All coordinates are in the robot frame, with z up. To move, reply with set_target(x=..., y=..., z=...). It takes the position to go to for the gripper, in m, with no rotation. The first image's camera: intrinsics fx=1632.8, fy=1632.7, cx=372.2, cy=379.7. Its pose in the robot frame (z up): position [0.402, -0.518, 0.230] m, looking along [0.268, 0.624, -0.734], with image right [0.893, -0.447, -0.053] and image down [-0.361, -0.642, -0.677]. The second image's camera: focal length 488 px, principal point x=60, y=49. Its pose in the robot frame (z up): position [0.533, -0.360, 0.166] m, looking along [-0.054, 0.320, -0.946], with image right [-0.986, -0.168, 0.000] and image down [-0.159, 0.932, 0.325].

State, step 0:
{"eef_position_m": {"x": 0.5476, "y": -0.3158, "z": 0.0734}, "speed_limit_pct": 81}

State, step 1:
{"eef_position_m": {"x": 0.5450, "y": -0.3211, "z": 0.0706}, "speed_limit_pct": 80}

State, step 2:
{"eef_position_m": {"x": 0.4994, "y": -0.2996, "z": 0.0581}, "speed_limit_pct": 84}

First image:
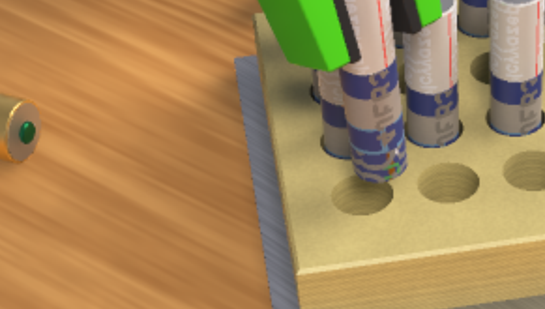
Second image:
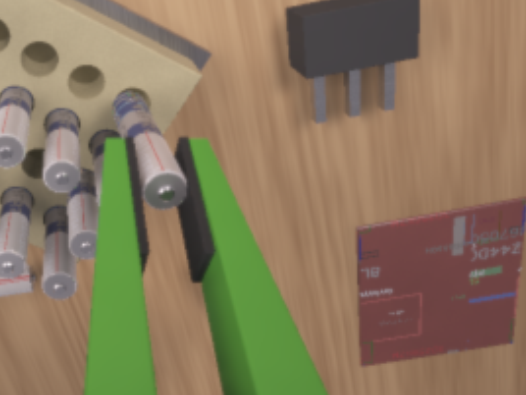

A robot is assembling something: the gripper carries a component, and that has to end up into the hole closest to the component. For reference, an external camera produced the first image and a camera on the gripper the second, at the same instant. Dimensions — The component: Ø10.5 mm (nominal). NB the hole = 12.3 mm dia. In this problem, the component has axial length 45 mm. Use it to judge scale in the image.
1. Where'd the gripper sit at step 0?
{"x": 0.5476, "y": -0.3158, "z": 0.0734}
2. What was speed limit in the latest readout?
84%
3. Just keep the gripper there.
set_target(x=0.4994, y=-0.2996, z=0.0581)
